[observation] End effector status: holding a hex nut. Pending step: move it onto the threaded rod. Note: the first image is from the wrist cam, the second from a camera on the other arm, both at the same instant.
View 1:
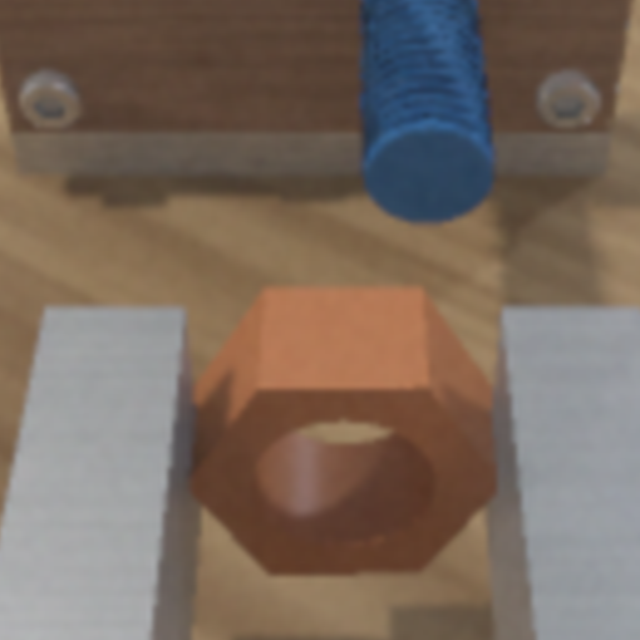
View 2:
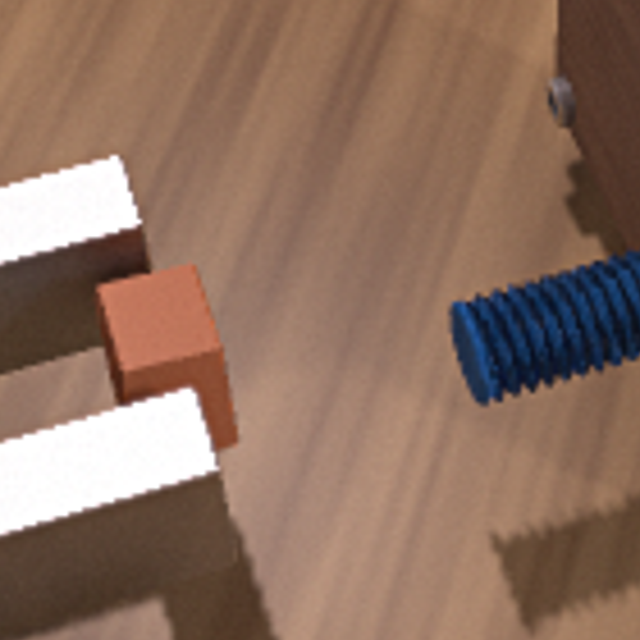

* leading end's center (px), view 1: [343, 383]
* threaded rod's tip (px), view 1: [429, 178]
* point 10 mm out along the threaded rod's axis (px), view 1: [434, 256]
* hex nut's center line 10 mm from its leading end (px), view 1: [343, 484]
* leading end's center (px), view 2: [212, 357]
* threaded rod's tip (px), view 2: [465, 354]
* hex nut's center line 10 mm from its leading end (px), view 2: [119, 380]
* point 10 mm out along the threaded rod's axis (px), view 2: [376, 381]
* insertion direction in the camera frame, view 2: [0.95, -0.27, 0.17]
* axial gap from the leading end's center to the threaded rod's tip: 25.7 mm
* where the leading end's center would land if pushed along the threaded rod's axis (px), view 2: [442, 290]
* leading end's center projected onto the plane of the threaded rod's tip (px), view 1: [343, 162]
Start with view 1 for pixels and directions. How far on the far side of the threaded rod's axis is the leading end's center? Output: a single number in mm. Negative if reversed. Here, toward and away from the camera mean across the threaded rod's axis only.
-2.1
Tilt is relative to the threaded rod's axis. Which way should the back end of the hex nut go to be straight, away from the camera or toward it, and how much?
Away from the camera, 4 degrees.
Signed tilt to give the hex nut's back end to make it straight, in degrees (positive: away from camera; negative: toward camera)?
+4°
